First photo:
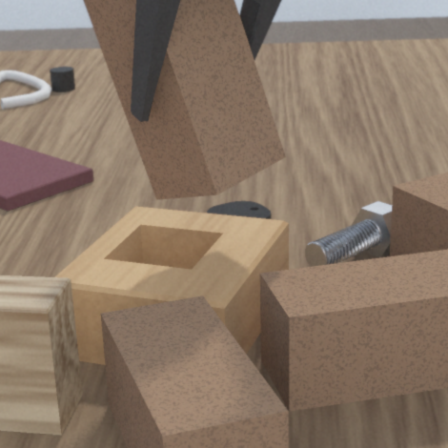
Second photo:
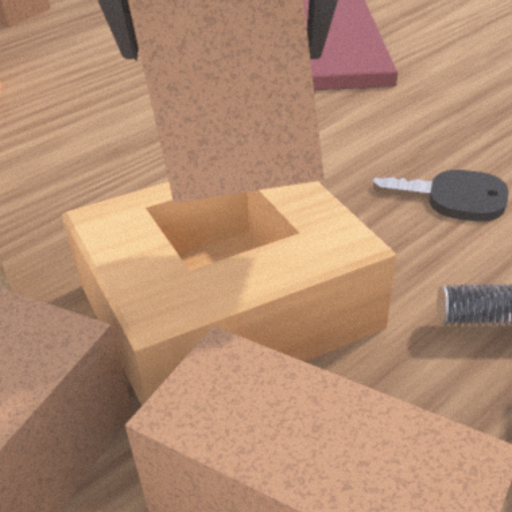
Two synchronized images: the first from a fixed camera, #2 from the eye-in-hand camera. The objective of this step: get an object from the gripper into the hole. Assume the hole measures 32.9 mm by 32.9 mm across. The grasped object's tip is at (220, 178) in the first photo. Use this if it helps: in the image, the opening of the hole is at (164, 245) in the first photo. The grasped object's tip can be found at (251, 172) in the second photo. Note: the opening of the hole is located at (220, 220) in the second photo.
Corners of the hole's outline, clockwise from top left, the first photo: (103, 258), (140, 224), (223, 233), (191, 269)
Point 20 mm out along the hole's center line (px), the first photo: (161, 192)
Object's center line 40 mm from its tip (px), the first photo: (180, 64)
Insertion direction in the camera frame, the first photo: [0.05, 0.90, 0.43]
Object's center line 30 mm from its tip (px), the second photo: (228, 34)
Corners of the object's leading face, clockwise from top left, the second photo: (191, 165), (317, 146), (324, 180), (173, 203)
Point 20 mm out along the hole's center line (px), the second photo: (214, 156)
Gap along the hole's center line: 27.0 mm
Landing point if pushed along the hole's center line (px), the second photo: (255, 262)
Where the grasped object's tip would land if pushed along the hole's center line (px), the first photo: (222, 252)
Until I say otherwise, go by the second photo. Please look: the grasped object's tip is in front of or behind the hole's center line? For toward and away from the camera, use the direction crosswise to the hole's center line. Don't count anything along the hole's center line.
In front
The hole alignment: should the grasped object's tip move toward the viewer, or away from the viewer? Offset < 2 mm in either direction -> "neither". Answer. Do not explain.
Away
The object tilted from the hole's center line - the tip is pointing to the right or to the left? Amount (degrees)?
Right, 6.3°
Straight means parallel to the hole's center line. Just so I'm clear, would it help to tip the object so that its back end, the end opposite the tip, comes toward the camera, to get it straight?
Yes
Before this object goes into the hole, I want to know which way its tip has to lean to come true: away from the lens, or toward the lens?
Away from the lens
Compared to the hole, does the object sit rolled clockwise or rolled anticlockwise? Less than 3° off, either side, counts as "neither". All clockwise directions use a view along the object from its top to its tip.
Clockwise
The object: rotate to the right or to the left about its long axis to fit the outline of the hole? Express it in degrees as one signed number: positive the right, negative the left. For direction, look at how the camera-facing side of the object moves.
27.1
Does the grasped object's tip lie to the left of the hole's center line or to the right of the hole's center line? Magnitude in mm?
Right, 8.6 mm
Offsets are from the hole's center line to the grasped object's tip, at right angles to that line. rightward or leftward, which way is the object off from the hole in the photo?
rightward
